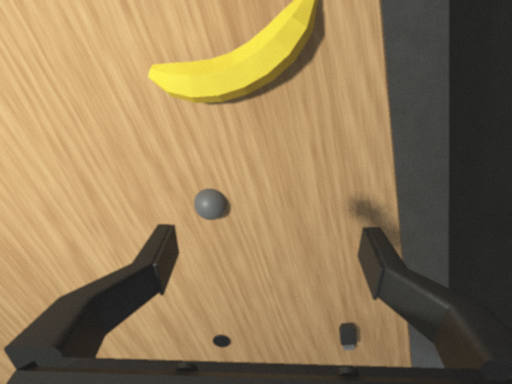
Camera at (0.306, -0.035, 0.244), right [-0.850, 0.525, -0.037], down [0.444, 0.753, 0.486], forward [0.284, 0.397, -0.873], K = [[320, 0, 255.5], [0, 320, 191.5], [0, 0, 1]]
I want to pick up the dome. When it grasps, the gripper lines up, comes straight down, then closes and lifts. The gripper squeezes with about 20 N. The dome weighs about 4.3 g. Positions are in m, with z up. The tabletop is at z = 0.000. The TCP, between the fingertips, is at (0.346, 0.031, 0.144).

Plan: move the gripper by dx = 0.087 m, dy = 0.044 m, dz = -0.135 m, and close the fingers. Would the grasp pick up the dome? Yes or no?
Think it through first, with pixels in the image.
Open fingertips: (170, 219) and (249, 220)
Their height above the table: 0.009 m
Way in: clear.
The fingers overlap it by 0.005 m from their tips.
They meet a corner or a slope.
That's too steep for friction to hold.
Answer: No

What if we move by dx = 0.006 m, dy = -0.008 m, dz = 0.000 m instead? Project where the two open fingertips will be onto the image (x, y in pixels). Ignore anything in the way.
(152, 230) and (336, 232)

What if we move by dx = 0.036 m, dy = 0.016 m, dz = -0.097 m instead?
(186, 190) and (287, 191)
